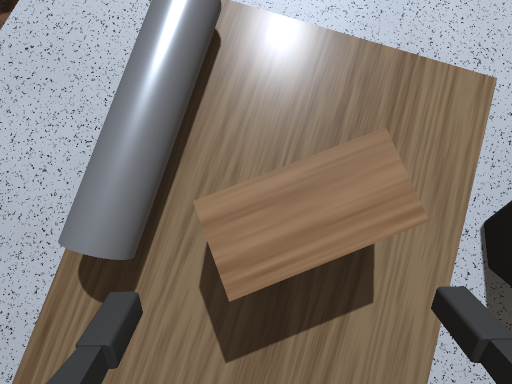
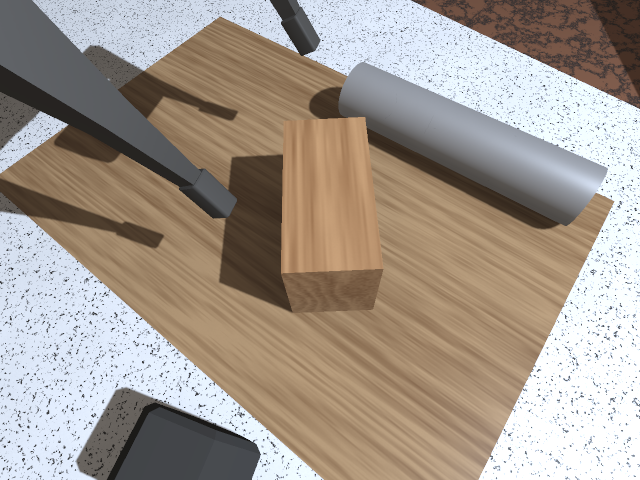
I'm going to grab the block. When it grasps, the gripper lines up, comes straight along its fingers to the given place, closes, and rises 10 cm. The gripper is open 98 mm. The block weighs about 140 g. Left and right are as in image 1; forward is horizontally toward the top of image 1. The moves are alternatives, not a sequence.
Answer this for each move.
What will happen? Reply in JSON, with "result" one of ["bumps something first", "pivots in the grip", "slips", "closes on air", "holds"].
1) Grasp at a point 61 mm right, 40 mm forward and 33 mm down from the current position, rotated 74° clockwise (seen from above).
{"result": "holds"}
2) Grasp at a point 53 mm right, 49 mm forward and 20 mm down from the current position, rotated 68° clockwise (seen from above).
{"result": "closes on air"}
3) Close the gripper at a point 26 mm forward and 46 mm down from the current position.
{"result": "bumps something first"}
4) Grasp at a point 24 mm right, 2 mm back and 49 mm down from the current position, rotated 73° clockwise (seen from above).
{"result": "bumps something first"}
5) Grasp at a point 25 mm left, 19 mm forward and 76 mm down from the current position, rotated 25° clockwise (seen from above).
{"result": "bumps something first"}
